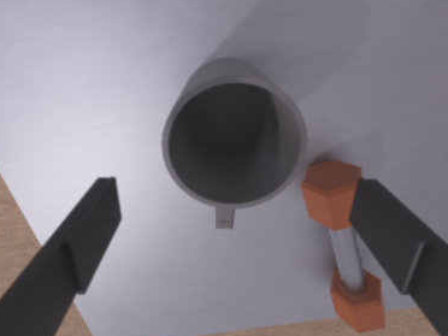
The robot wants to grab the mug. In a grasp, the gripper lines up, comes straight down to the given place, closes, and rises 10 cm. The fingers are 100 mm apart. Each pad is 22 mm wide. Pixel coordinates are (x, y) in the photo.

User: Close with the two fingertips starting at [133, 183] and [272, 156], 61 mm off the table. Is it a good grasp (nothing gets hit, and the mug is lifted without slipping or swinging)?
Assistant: No.
